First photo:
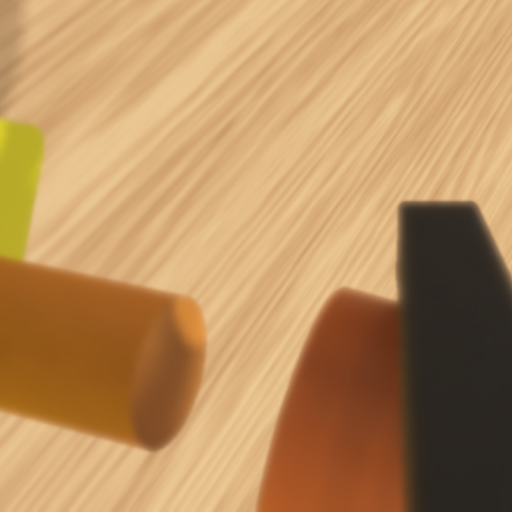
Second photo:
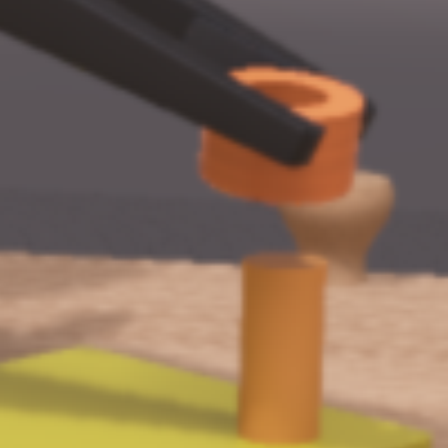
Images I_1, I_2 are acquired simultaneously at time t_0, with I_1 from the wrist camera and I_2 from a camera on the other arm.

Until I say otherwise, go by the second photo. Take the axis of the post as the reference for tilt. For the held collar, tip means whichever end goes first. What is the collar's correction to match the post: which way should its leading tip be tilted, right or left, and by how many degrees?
Right, 4 degrees

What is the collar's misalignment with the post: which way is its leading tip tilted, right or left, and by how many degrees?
Left, 4 degrees

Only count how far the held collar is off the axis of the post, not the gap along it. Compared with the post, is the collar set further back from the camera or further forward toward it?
Further forward

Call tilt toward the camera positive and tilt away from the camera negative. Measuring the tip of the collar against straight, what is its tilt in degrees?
-10°

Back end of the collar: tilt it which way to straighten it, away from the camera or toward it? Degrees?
Away from the camera, 10°

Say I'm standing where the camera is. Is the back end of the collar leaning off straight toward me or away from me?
Toward

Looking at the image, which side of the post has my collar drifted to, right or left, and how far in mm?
Left, 1.7 mm

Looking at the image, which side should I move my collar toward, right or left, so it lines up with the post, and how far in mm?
Right, 1.7 mm

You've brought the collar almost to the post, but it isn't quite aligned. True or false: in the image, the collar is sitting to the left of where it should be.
True
